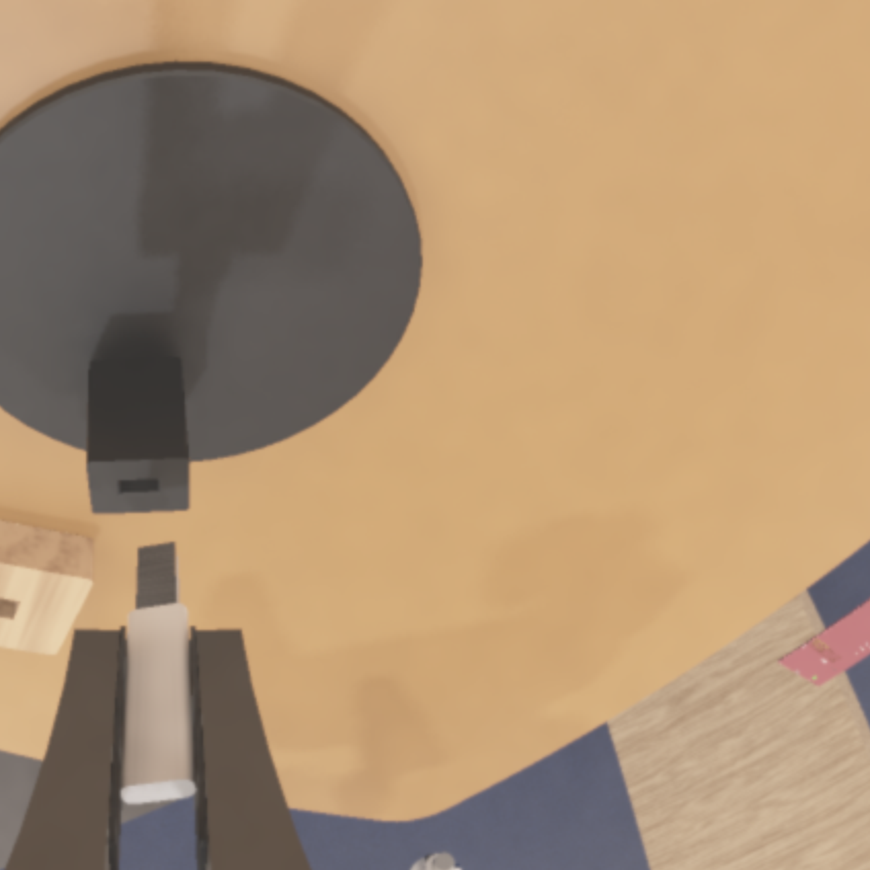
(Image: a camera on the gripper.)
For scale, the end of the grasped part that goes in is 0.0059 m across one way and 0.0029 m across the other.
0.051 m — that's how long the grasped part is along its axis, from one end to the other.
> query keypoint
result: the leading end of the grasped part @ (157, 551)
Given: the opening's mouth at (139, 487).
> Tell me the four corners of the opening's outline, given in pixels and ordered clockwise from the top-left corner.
(119, 481), (158, 480), (159, 493), (120, 494)
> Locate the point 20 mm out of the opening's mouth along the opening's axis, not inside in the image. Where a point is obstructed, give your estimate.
(141, 591)
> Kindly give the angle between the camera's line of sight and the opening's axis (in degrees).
50
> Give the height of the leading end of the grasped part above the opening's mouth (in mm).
10.2
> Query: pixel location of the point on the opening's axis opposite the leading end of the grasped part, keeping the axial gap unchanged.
(140, 538)
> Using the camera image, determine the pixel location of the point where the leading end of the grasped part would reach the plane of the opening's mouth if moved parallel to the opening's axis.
(155, 501)
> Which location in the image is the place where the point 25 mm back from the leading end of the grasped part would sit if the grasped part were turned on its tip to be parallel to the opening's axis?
(164, 693)
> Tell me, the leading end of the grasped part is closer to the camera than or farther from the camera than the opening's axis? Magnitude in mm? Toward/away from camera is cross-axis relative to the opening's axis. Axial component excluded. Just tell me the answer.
3.6 mm farther
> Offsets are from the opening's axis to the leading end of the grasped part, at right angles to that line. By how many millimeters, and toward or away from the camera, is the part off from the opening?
3.6 mm away from the camera.
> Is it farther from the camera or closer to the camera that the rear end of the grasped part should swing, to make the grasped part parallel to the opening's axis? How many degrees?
22° farther
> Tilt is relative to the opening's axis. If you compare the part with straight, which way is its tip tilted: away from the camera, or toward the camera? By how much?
Away from the camera, 22 degrees
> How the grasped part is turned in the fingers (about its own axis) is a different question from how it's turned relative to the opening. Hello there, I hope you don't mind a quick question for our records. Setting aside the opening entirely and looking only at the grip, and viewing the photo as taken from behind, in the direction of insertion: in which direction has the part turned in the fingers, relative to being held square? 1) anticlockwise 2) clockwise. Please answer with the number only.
1
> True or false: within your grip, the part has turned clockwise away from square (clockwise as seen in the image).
False
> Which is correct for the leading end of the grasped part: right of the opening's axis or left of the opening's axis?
Right
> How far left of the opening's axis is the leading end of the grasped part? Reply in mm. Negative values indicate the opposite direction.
-2.6
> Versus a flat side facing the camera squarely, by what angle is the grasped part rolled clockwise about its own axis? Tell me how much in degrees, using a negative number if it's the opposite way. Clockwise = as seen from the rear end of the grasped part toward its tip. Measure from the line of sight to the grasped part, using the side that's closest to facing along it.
-11
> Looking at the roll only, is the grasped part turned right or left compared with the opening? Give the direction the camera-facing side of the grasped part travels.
Left
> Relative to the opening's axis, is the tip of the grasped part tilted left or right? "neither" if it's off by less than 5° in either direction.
neither
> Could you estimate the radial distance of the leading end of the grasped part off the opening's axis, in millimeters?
4.5
